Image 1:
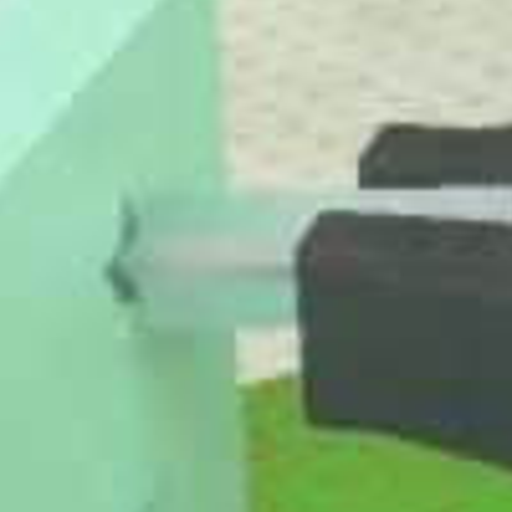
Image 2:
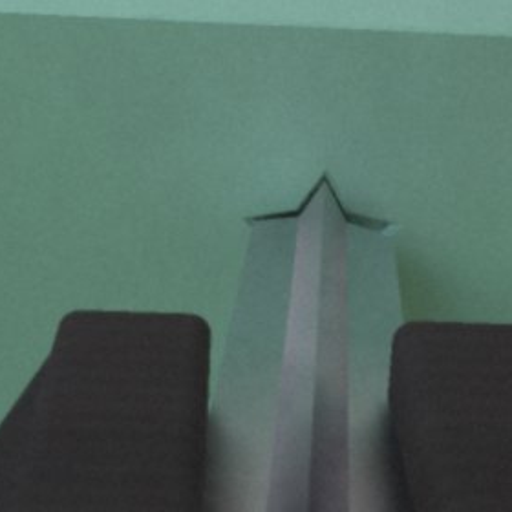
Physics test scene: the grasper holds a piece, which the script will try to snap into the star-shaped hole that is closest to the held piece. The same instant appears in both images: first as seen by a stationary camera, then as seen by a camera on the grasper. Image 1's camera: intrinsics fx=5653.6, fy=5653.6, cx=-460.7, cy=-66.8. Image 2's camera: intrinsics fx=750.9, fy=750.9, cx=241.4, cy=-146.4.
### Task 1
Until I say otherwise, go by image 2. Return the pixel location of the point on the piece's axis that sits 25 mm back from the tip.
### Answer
(309, 483)

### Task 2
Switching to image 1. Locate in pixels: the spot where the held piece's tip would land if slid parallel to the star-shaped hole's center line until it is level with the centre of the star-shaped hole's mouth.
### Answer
(128, 257)

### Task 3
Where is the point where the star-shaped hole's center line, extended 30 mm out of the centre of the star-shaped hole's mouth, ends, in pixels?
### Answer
(441, 289)

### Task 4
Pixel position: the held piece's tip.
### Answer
(151, 258)

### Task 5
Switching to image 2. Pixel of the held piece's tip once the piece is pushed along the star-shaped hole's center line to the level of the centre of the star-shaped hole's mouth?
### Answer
(318, 234)

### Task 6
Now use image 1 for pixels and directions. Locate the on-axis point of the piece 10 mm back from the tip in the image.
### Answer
(246, 258)

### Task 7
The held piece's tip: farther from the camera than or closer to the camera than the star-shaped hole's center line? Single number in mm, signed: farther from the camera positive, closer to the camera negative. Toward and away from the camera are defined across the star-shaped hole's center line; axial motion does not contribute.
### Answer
-0.7

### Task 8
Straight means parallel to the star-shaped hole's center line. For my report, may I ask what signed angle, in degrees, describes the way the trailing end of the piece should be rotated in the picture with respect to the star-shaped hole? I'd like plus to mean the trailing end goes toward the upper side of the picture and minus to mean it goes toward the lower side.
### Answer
-4°

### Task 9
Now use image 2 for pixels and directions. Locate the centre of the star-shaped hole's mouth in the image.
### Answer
(321, 244)

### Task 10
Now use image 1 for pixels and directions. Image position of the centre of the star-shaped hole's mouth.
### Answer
(130, 266)

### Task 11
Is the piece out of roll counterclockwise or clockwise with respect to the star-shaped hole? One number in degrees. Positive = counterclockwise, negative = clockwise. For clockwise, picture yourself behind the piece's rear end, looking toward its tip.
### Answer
1

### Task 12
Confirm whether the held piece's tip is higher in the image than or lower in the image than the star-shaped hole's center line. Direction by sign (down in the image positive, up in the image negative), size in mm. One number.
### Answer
-0.8

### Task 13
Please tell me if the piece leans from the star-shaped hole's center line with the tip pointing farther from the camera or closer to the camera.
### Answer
farther

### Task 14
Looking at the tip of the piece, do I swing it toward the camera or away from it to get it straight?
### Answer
Toward

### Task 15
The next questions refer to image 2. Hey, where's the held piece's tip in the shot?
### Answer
(321, 251)

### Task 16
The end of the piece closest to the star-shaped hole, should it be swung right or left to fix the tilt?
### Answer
It should be swung left.

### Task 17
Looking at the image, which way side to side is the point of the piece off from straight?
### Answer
Right

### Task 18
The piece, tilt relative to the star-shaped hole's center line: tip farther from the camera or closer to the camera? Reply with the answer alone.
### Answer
farther

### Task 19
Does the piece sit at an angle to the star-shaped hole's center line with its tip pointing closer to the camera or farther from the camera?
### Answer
farther
